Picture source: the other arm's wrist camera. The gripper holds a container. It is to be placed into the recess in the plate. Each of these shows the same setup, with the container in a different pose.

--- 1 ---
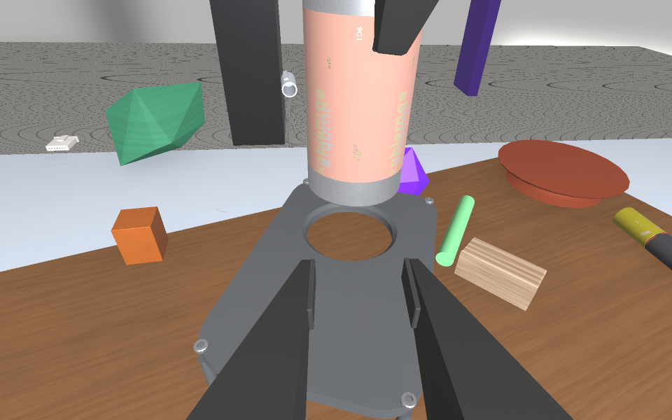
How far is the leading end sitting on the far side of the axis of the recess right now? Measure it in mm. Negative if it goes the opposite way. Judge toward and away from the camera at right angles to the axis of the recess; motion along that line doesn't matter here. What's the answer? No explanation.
+0.6
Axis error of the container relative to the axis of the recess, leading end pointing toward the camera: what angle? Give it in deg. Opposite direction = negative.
0
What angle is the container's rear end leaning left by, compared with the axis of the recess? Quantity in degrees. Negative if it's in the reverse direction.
0
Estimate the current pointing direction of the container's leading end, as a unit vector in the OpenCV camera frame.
[-0.03, 0.80, 0.60]

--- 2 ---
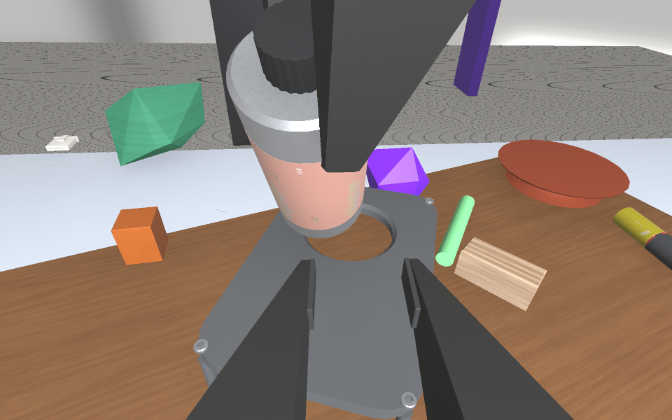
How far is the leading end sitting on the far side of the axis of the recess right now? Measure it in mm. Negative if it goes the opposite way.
+8.5
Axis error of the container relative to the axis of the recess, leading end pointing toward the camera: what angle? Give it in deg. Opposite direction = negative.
-31
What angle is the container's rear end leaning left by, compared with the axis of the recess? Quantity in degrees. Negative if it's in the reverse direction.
+2
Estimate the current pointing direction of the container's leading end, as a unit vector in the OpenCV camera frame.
[0.01, 0.38, 0.93]

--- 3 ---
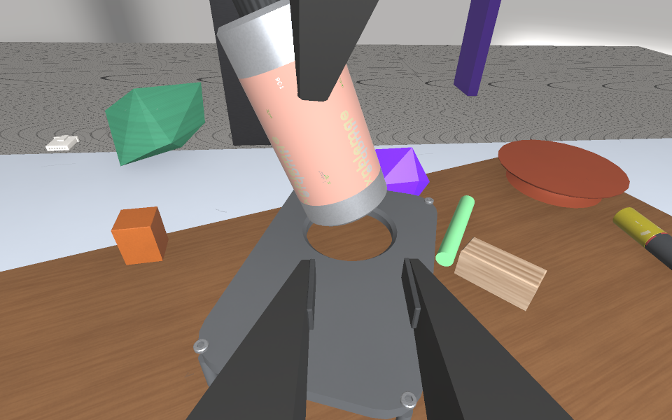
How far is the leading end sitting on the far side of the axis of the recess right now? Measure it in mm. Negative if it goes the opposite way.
+5.6
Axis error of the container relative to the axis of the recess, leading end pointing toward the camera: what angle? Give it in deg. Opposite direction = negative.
+2
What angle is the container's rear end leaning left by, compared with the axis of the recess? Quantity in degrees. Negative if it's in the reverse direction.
+22
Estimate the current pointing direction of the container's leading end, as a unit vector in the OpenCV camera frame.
[0.34, 0.78, 0.52]

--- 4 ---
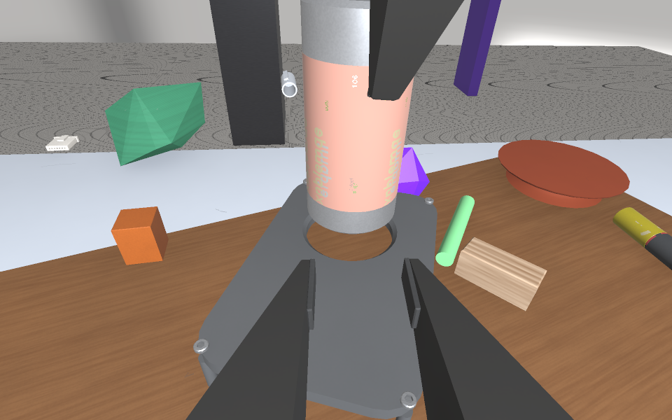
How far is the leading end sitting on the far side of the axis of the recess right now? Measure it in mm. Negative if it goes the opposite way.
0.0
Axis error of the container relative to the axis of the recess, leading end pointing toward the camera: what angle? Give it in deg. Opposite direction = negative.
0
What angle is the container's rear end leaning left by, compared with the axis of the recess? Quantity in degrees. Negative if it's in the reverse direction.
0
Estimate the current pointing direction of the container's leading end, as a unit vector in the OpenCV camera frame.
[-0.03, 0.80, 0.60]

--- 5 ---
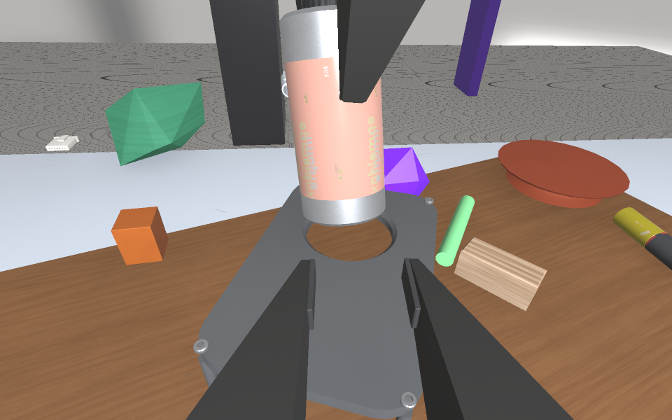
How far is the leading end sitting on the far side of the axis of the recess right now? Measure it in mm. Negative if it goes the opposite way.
+6.5
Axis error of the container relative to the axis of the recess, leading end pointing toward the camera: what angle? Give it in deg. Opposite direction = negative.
+15
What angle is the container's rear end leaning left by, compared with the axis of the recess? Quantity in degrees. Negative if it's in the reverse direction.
+7
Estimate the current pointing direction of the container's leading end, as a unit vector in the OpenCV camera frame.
[0.08, 0.93, 0.36]
